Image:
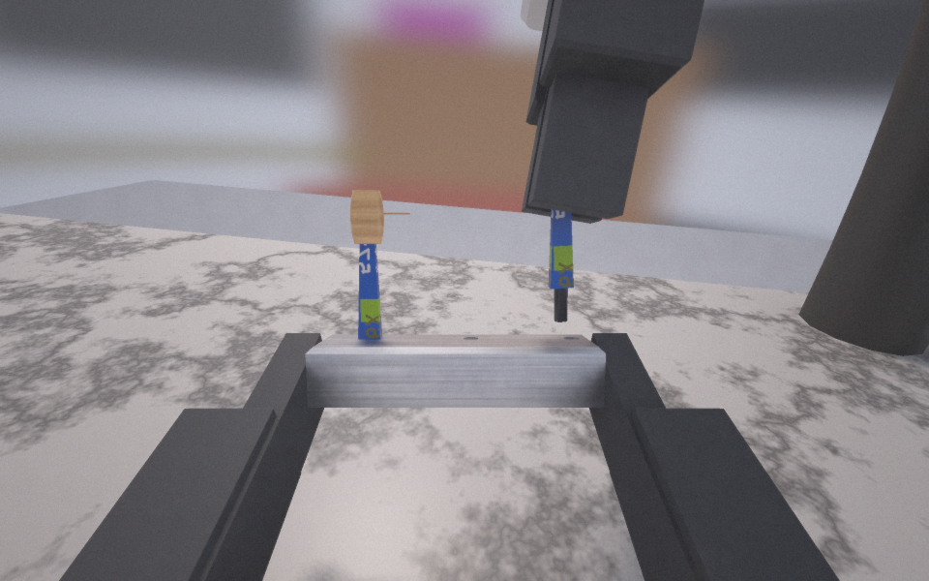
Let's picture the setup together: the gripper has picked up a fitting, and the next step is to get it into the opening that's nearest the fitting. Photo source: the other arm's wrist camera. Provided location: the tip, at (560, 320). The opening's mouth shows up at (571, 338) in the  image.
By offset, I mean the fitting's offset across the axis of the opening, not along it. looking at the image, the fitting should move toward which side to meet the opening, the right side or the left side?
the right side
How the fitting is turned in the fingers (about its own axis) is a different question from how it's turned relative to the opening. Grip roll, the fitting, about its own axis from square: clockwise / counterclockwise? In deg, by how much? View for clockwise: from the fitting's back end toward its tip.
Can't tell exactly from this view: somewhere between 3 degrees clockwise and 32 degrees counterclockwise. A closer look or another angle would help.
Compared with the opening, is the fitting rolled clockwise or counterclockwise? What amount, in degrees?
Unclear from this view: probably between 28 degrees clockwise and 6 degrees counterclockwise. I'd look again from closer, or from another side.
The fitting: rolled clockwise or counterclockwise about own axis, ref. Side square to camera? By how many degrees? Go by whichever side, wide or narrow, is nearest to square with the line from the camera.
Unclear from this view: probably between 0 degrees and 34 degrees counterclockwise. I'd look again from closer, or from another side.
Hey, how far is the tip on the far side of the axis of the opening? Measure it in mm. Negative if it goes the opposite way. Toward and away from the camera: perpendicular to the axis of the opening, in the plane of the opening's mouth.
-3.0
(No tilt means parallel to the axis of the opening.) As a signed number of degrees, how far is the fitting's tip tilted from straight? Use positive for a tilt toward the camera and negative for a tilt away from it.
-9°
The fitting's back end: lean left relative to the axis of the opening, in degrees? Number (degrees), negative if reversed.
1
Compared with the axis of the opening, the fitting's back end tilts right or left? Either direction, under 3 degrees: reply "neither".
neither
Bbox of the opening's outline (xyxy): [563, 337, 578, 339]
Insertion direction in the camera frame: [0.00, 0.99, 0.11]
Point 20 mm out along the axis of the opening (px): (573, 269)
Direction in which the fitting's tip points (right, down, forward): [0.06, 0.97, 0.25]
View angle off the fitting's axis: 71 degrees
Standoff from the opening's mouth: 5.5 mm
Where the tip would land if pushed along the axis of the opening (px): (560, 339)
